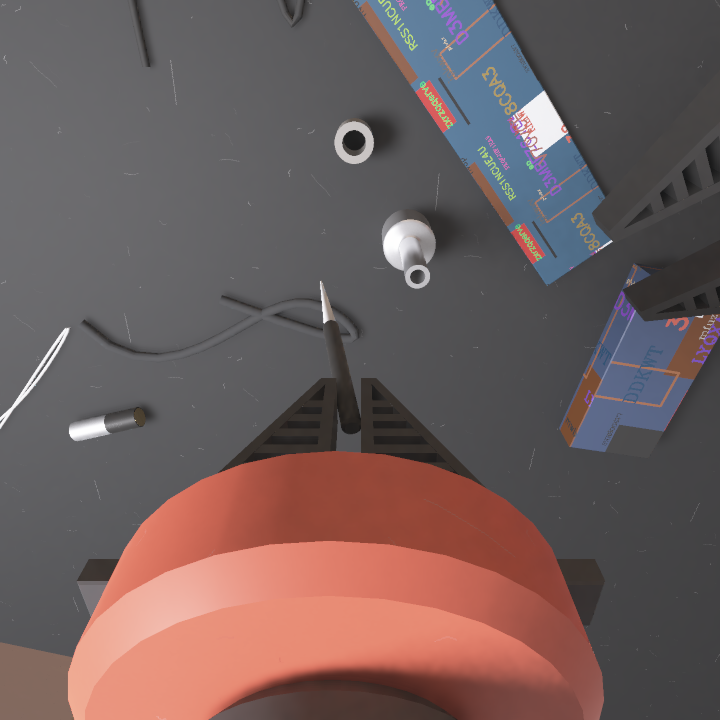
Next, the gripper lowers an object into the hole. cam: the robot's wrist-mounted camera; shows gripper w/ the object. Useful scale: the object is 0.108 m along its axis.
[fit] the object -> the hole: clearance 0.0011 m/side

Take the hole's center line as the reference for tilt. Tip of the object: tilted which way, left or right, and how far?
8° to the left

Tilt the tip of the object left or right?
Right

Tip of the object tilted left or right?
Left

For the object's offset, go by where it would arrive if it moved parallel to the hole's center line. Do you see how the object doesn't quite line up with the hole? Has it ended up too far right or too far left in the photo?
It's ended up too far left.

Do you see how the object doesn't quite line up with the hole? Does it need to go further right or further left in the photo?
It needs to go further right.

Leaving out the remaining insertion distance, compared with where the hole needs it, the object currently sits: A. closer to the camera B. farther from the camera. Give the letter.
A

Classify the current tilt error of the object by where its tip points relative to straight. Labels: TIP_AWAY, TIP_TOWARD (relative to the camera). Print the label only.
TIP_TOWARD
